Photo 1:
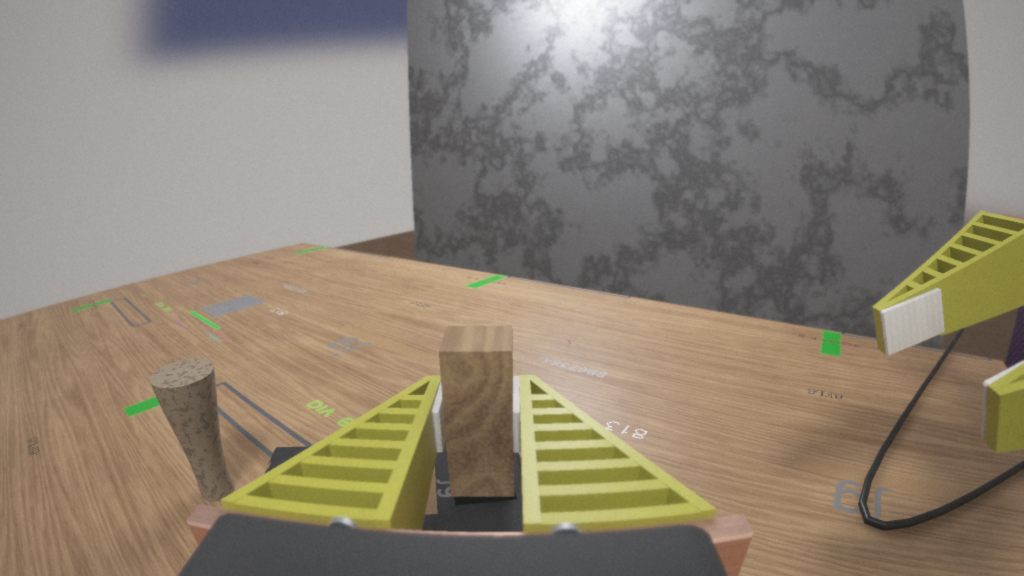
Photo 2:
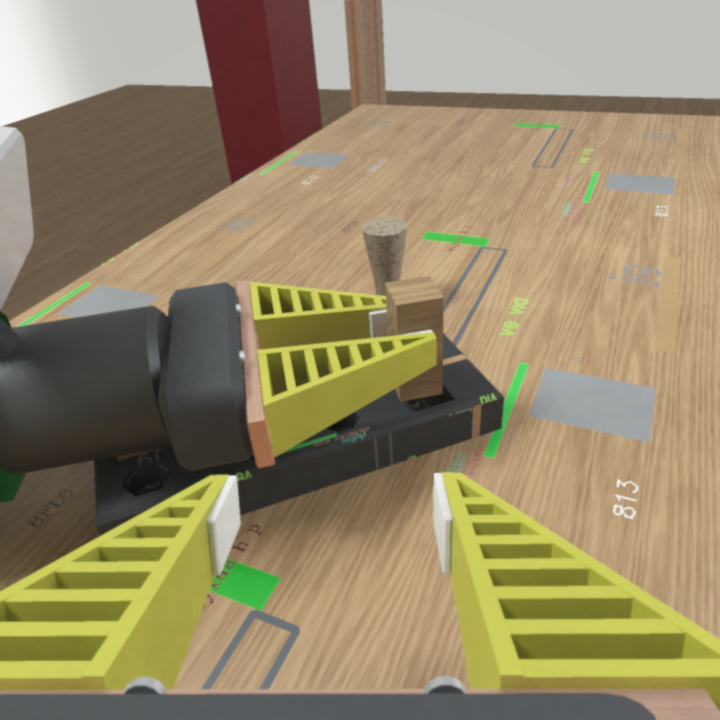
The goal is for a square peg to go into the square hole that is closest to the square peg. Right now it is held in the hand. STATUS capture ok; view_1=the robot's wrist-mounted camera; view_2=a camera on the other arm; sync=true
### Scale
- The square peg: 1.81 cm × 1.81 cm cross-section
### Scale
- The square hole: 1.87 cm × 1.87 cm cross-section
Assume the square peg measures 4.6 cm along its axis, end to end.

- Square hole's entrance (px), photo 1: (482, 484)
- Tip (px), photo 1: (484, 477)
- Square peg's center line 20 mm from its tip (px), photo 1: (481, 422)
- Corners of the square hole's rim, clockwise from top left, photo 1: (451, 469), (507, 464), (517, 499), (455, 505)
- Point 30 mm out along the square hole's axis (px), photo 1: (478, 402)
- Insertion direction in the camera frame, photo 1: [0.02, 0.96, 0.26]
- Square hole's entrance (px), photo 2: (426, 393)
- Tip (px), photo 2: (415, 384)
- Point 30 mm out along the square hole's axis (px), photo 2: (425, 335)
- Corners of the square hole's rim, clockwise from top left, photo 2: (397, 386), (435, 375), (455, 399), (415, 411)
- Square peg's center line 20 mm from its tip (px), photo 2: (414, 345)
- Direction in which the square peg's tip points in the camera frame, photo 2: [0.07, 0.81, 0.58]
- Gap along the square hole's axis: 6 mm
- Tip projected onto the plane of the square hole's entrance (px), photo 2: (415, 396)
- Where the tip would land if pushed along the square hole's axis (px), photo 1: (484, 493)
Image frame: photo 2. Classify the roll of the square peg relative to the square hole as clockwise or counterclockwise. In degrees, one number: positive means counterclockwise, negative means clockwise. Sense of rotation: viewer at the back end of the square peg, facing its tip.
-10
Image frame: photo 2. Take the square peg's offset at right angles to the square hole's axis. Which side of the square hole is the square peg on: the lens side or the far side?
the lens side
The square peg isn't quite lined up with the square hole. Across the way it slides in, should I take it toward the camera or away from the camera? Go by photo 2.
away
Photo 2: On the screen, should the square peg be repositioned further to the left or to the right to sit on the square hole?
It should be repositioned further to the right.
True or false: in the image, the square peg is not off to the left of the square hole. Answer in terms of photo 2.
False
